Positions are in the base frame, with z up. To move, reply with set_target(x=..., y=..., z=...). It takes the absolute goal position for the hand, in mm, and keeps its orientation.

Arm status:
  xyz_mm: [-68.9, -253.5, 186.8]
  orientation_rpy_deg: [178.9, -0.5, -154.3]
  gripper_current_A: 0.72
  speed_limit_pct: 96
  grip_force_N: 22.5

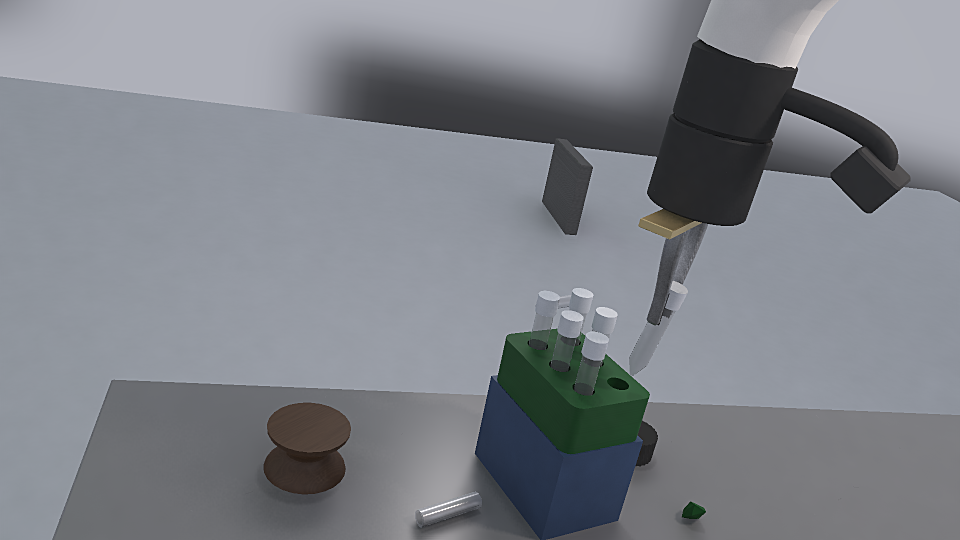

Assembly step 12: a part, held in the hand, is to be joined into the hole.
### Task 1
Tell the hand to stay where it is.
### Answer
set_target(x=-68.9, y=-253.5, z=186.8)
